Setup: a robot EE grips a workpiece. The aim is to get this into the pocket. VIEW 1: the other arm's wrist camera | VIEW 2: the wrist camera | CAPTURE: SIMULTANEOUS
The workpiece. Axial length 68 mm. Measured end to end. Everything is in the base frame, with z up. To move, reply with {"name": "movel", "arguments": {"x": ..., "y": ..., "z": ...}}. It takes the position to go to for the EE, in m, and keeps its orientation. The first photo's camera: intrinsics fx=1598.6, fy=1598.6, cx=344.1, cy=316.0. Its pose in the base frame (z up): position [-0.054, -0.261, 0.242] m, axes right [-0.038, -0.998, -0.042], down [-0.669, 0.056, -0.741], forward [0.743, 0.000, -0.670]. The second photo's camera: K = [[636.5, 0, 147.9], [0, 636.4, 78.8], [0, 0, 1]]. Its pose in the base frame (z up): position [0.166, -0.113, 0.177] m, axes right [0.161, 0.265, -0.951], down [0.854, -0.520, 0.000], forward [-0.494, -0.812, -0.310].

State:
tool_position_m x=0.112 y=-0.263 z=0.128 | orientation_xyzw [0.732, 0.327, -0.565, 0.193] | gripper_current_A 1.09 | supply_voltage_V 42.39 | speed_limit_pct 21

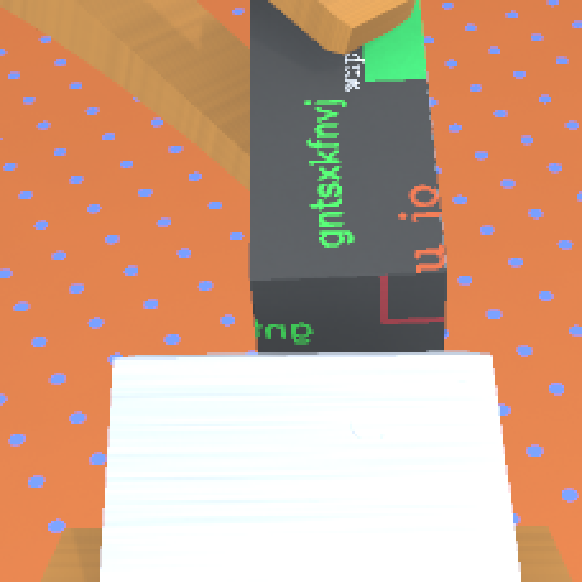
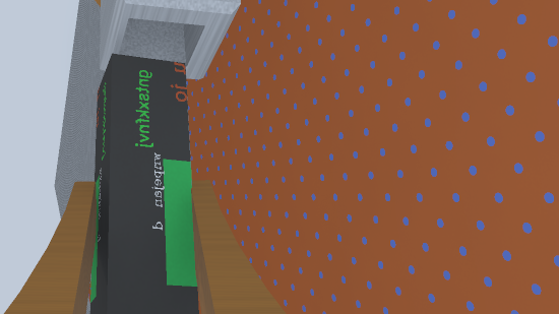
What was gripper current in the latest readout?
1.09 A
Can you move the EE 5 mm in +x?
{"name": "movel", "arguments": {"x": 0.117, "y": -0.263, "z": 0.128}}
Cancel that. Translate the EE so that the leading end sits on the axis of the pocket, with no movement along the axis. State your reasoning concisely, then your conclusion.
Now at x=0.112 y=-0.263 z=0.128
Move by x=0.001 y=0.006 z=-0.004
x: 0.112 + 0.001 = 0.113
y: -0.263 + 0.006 = -0.257
z: 0.128 - 0.004 = 0.124
So: {"name": "movel", "arguments": {"x": 0.113, "y": -0.257, "z": 0.124}}
